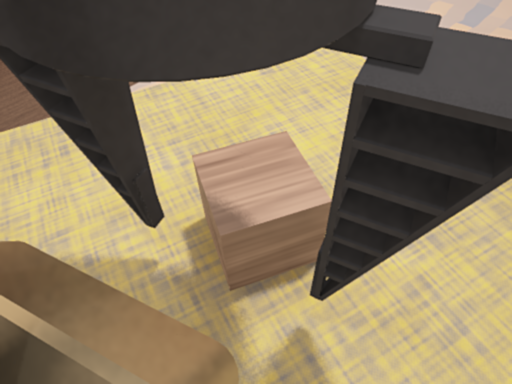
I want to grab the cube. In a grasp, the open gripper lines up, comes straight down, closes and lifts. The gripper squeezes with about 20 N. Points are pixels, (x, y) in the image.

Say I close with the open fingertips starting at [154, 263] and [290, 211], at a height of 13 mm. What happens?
A finger hits the cube on the way in.
